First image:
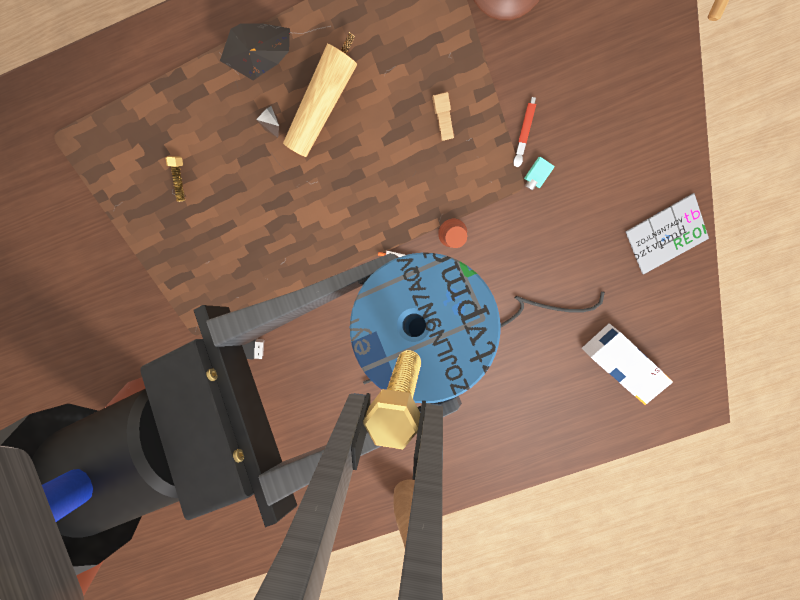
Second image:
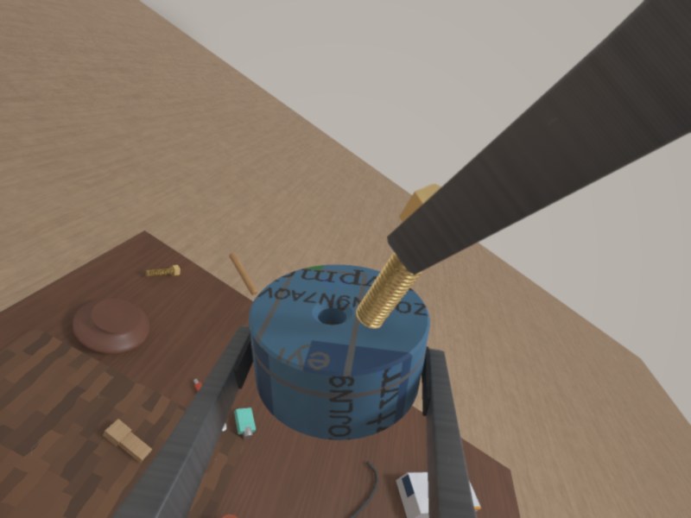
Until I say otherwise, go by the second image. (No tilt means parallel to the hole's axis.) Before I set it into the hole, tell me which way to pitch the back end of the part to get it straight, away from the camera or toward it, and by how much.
Away from the camera by 13.4°
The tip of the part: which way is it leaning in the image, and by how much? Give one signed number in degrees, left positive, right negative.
20.4°
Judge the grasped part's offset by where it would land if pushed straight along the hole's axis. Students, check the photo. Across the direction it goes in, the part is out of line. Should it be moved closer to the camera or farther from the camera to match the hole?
Farther
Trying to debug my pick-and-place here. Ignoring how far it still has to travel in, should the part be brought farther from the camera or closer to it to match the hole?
Farther
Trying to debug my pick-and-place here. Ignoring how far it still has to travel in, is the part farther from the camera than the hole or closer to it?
Closer
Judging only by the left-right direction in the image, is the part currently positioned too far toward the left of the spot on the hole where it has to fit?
No
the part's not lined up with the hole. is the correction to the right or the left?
to the left
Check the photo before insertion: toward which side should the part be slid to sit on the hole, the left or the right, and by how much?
The left, 10.1 mm
